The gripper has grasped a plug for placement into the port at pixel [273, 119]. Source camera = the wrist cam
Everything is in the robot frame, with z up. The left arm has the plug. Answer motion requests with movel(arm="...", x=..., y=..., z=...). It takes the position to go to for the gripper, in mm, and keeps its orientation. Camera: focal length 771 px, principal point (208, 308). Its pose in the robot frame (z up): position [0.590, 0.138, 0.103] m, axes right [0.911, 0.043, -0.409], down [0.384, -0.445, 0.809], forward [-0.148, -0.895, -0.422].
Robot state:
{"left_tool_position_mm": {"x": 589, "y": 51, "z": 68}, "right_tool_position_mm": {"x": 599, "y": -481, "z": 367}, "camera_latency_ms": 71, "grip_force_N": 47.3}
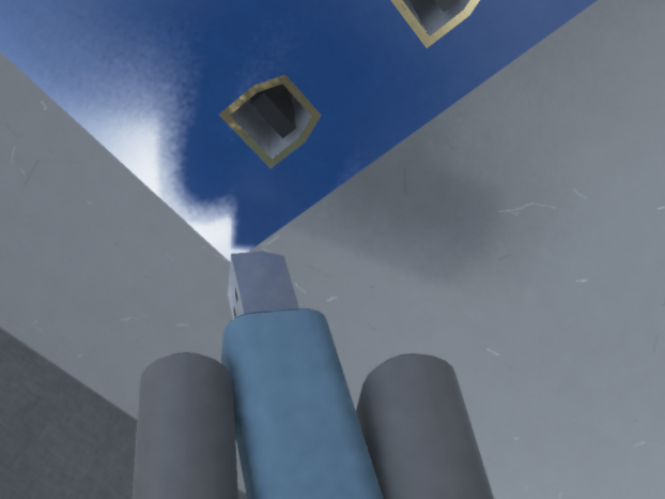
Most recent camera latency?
71 ms
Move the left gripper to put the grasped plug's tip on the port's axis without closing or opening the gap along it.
movel(arm="left", x=587, y=69, z=60)
